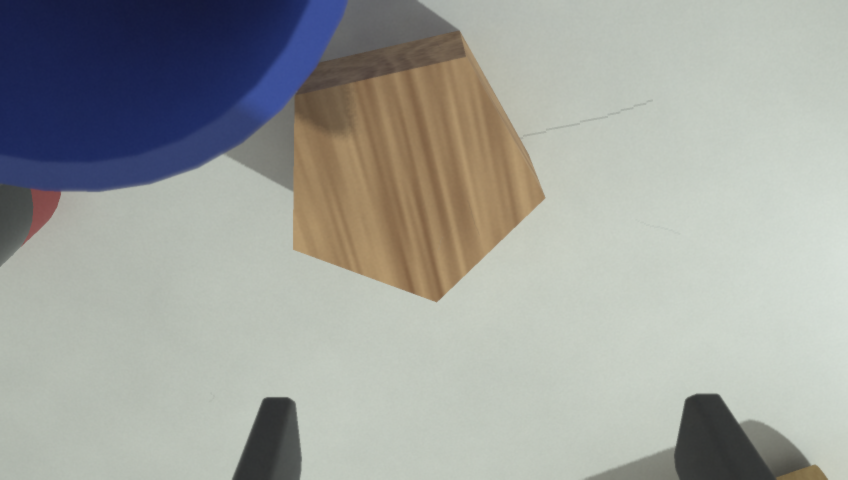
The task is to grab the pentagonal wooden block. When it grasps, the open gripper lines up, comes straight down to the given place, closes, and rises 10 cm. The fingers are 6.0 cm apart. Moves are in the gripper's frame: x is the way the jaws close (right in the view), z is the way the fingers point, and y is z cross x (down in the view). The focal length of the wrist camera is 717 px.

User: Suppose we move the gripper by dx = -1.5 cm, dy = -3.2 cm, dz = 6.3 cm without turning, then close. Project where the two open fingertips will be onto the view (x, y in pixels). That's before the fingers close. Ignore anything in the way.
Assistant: (260, 116) and (539, 114)

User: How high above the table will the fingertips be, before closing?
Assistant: 1.5 cm

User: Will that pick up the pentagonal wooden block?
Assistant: Yes.
